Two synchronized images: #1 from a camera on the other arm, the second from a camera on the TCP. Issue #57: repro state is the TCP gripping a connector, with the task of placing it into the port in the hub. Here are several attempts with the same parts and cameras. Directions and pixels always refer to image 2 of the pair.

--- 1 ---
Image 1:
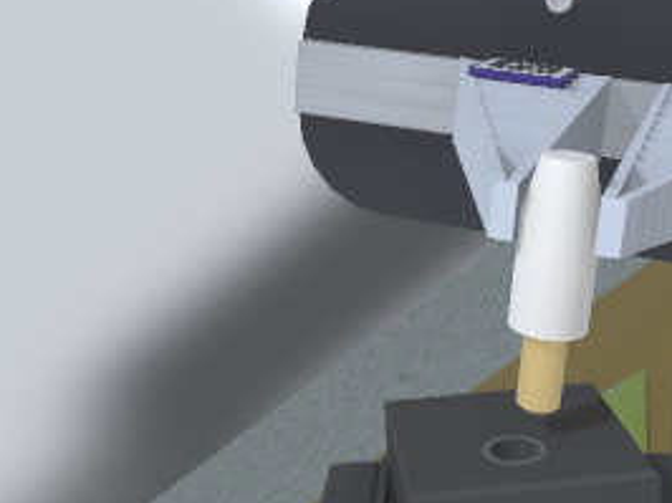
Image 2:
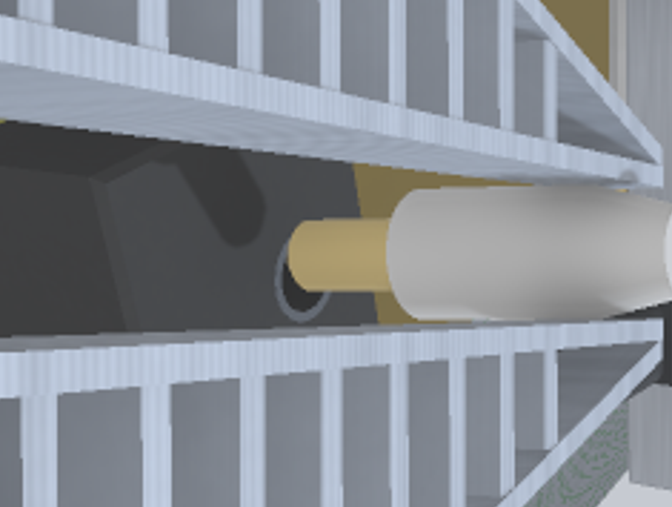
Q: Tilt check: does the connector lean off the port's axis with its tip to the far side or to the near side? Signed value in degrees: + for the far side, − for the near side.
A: 1.2
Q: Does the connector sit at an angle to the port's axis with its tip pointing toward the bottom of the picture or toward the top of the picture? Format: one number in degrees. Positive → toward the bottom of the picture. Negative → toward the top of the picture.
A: 7.0

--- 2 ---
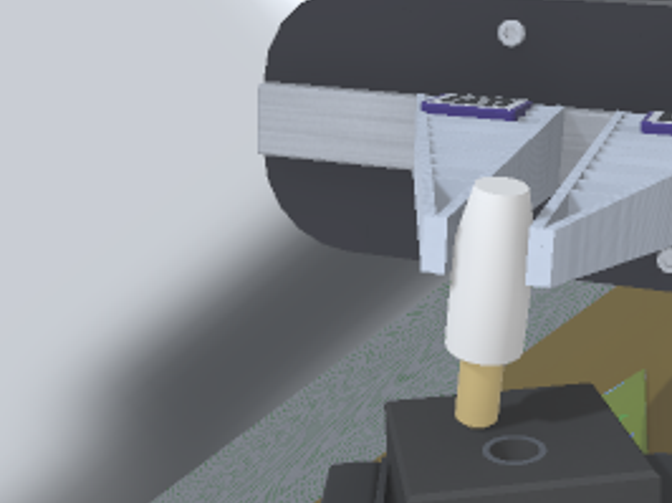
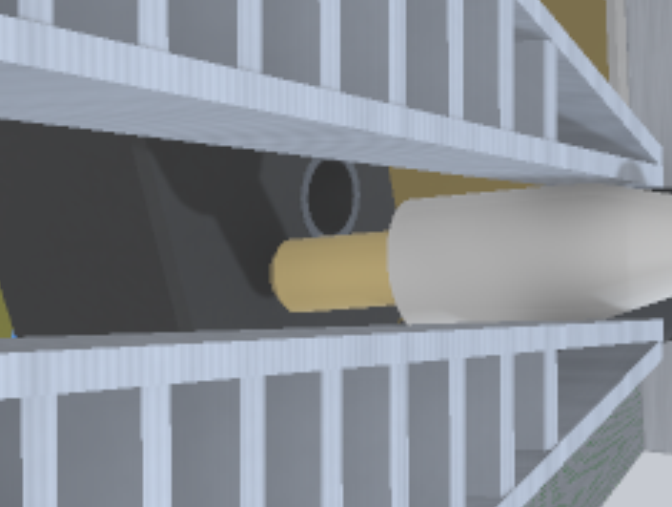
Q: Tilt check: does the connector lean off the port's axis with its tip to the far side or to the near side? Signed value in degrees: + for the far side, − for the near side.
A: -5.9
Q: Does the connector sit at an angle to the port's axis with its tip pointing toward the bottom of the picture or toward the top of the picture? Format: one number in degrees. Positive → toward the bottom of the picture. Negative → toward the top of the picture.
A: 8.6

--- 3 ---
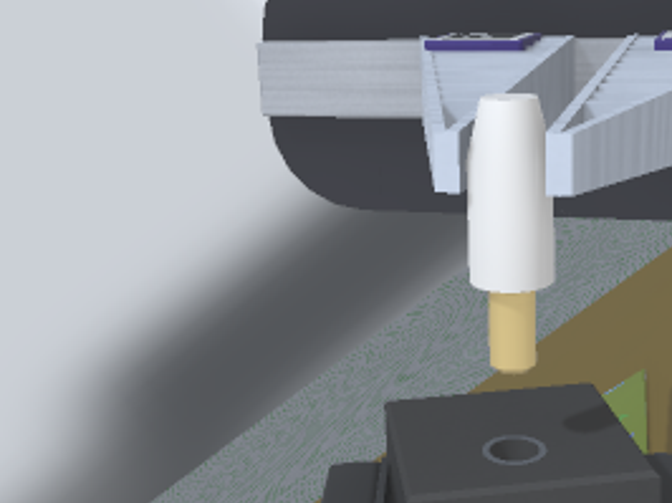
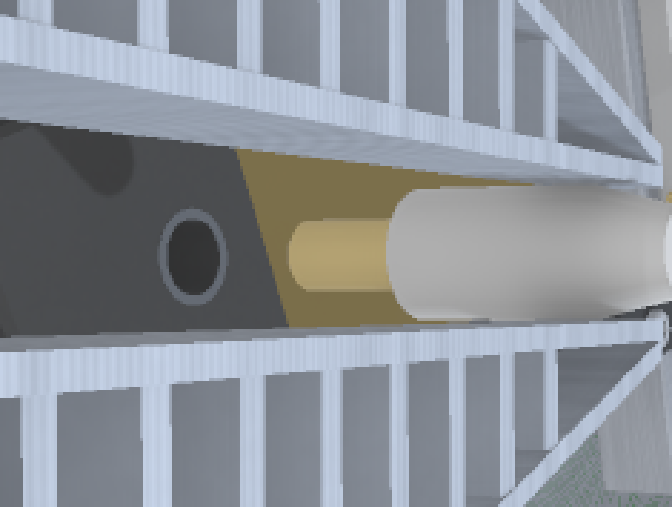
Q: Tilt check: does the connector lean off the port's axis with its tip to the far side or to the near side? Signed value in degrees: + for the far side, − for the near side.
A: 0.0
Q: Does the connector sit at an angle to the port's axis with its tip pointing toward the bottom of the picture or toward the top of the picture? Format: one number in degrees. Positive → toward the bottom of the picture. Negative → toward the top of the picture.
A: 0.0

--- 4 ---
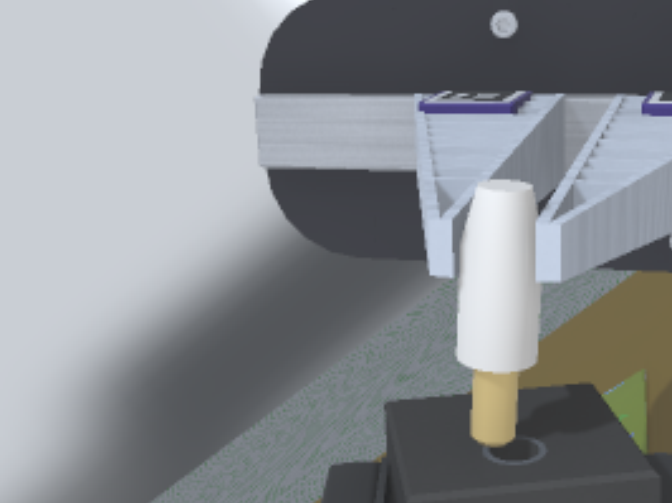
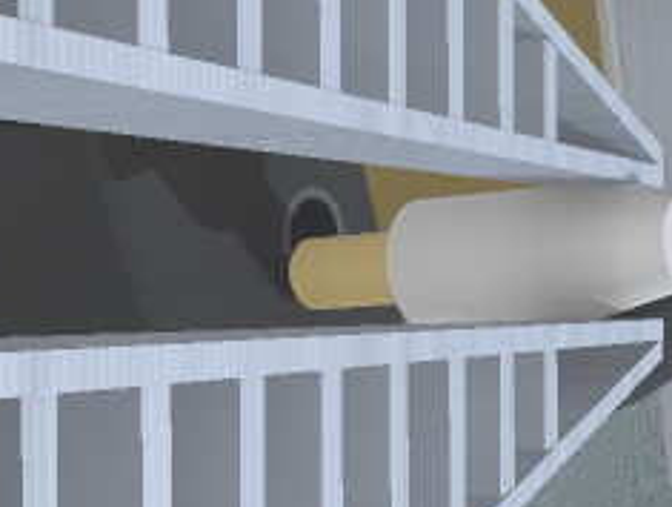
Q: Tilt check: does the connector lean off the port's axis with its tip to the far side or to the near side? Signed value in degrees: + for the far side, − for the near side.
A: 0.5
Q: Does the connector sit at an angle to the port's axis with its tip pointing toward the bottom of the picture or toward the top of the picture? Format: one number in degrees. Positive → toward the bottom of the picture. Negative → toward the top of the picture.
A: 3.6

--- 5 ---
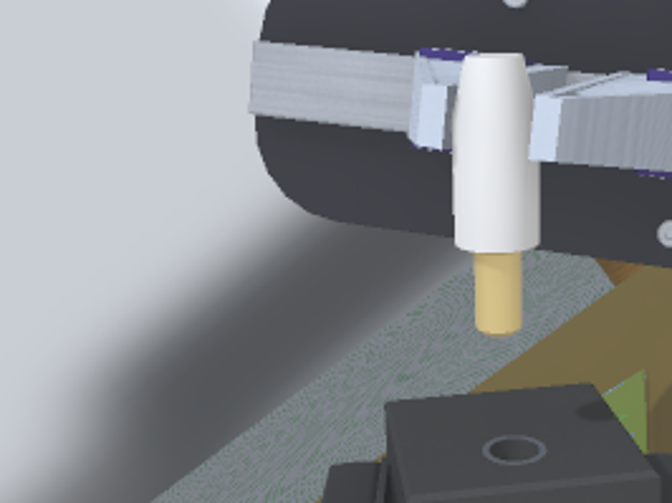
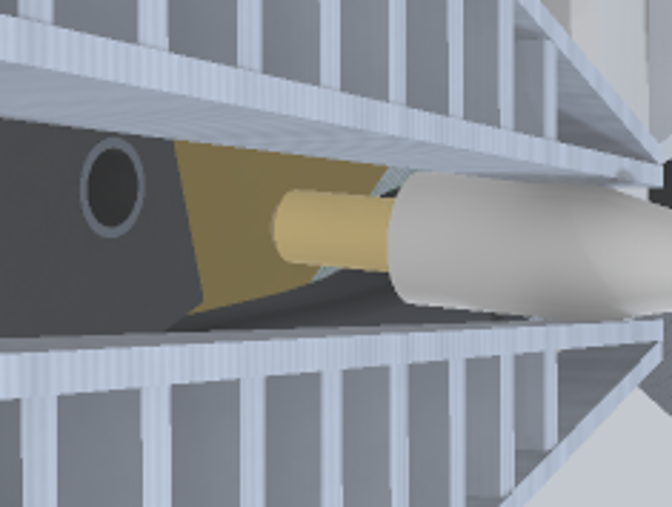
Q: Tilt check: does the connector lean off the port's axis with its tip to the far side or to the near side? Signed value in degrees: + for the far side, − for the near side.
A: 0.0
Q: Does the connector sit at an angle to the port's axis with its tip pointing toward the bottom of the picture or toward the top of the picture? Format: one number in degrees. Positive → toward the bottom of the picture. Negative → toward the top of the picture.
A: 0.0

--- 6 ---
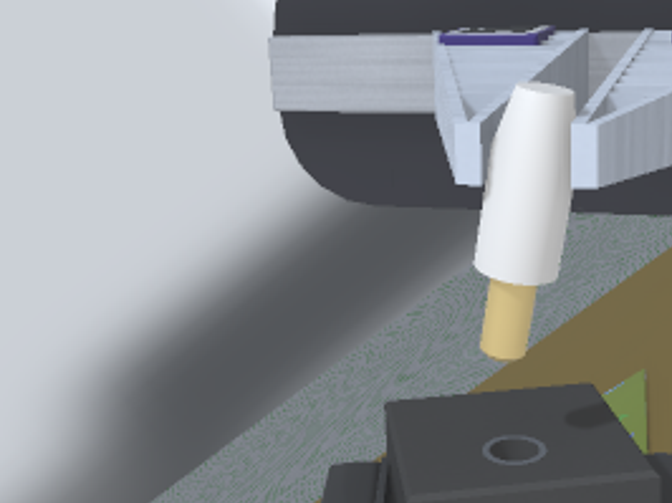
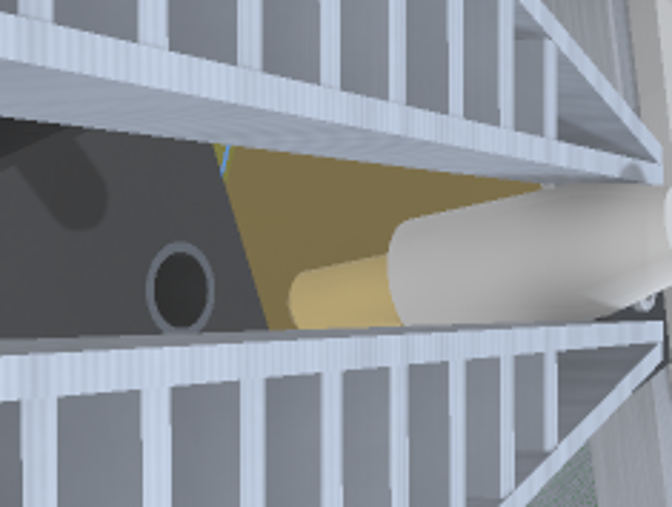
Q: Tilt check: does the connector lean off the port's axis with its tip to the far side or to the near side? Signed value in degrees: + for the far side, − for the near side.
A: -1.1
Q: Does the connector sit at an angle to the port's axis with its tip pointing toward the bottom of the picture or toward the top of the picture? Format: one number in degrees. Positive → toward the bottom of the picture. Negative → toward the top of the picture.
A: 9.9
